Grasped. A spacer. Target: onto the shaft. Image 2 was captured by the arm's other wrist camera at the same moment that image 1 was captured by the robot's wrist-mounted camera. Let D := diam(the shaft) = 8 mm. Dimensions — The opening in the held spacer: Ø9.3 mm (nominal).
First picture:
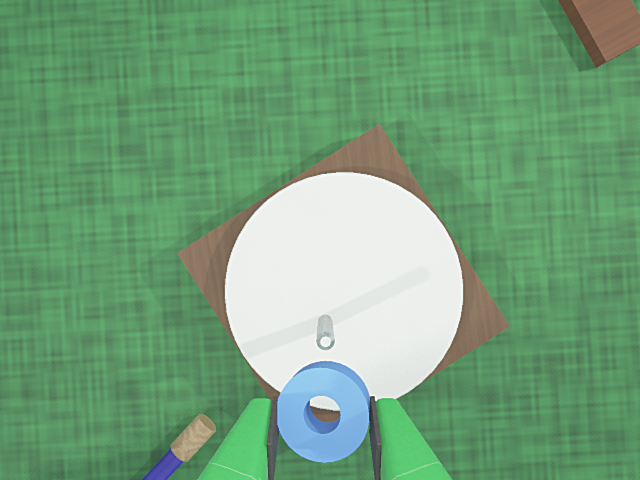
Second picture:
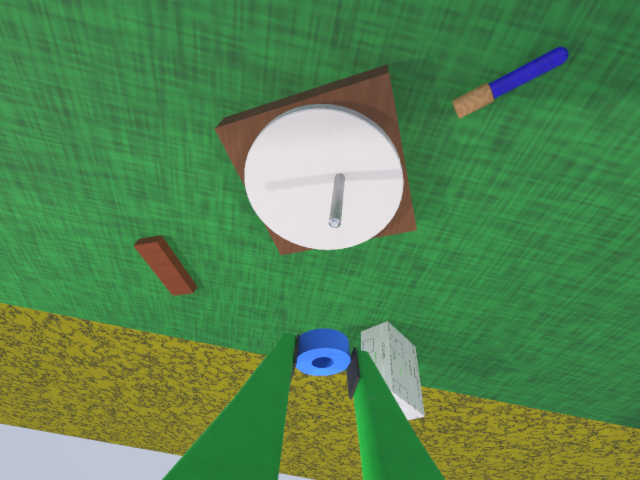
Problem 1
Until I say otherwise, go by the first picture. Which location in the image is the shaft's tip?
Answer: [325, 341]
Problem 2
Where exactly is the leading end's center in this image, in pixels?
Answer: [327, 404]
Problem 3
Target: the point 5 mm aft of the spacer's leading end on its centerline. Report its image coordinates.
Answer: [324, 410]
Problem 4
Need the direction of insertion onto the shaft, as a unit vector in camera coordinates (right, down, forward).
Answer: [0.01, 0.01, 1.00]
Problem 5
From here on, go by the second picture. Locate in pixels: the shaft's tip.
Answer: [334, 224]
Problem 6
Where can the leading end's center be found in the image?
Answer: [321, 343]
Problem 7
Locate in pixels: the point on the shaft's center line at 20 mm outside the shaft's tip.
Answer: [332, 244]
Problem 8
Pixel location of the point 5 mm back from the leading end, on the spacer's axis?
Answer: [322, 353]
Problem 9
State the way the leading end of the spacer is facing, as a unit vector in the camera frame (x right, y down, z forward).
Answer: [-0.04, -0.68, 0.73]
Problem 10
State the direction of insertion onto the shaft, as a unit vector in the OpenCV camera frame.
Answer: [0.10, -0.65, 0.76]
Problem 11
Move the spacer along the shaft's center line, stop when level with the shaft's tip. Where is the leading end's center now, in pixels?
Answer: [335, 223]
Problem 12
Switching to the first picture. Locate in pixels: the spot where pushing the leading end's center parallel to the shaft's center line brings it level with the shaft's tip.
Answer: [325, 344]
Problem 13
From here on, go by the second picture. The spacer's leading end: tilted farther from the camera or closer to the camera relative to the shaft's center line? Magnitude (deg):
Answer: Closer, 2.0 degrees
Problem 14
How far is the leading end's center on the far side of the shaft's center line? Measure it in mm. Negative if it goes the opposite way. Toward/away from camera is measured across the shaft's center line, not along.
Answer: -1.3
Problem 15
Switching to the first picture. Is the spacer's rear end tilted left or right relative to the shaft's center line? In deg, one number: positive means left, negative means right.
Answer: 8.5
